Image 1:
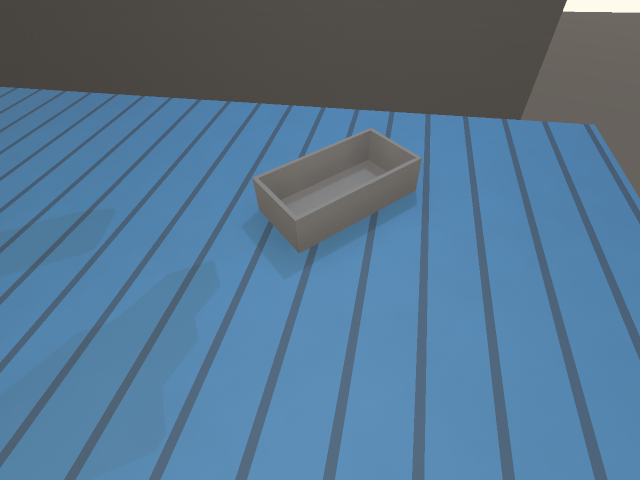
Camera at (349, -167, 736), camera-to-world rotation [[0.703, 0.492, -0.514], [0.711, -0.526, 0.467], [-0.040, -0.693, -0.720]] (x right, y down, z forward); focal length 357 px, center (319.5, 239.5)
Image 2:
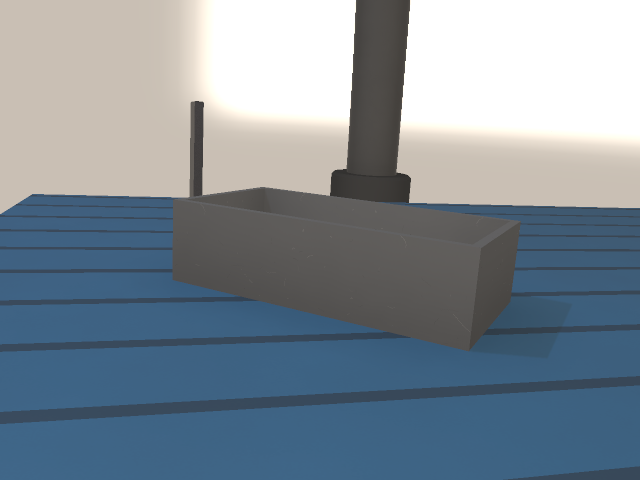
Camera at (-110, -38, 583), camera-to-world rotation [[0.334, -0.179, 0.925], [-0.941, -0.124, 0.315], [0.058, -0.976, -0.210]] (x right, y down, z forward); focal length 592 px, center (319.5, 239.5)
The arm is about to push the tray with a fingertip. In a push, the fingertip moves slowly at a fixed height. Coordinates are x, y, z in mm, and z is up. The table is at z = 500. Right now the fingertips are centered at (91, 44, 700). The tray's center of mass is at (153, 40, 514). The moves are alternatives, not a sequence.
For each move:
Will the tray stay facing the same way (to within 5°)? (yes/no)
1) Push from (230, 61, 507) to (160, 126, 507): no
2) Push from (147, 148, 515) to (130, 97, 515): no
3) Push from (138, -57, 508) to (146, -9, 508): yes
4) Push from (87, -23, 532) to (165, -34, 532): no
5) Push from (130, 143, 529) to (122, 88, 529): no
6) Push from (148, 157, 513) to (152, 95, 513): yes
